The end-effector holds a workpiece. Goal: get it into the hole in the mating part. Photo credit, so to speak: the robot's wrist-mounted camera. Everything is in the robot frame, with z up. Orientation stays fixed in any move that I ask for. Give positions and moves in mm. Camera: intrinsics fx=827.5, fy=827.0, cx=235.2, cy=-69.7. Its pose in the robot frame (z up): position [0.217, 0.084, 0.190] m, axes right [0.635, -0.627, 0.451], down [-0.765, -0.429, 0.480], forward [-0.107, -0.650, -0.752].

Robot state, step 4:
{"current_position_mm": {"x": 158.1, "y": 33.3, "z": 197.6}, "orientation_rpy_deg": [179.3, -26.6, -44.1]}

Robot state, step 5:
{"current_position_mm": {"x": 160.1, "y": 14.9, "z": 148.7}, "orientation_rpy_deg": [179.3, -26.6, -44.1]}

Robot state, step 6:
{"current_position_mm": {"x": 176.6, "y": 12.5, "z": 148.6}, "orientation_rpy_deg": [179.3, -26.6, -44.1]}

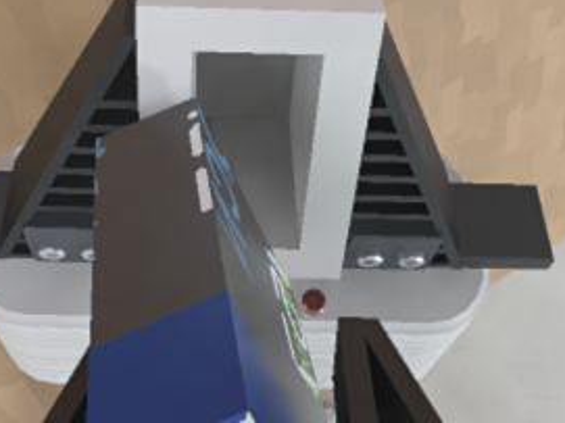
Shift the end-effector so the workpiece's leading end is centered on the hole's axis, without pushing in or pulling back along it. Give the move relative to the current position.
{"x": 7.0, "y": -0.9, "z": 2.8}
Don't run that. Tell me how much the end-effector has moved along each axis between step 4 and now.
{"x": 18.5, "y": -20.8, "z": -49.0}
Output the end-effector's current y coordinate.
12.5
